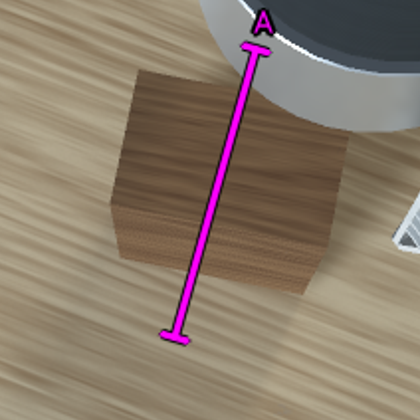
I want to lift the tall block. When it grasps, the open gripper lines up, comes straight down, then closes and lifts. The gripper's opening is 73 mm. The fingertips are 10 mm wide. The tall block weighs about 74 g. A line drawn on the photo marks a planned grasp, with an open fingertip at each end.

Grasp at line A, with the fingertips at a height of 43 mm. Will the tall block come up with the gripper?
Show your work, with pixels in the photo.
Open fingertips: (174, 337) and (256, 49)
Way in: clear.
The fingers overlap it by 39 mm from their tips.
Width at the pads: 31 mm
Once gripped, the pads press on it head-on.
Weight: about 74 g
Center of mass: (227, 190), 3 mm horizontally from the middle of where it's gripped
The pads can hold that.
Answer: Yes
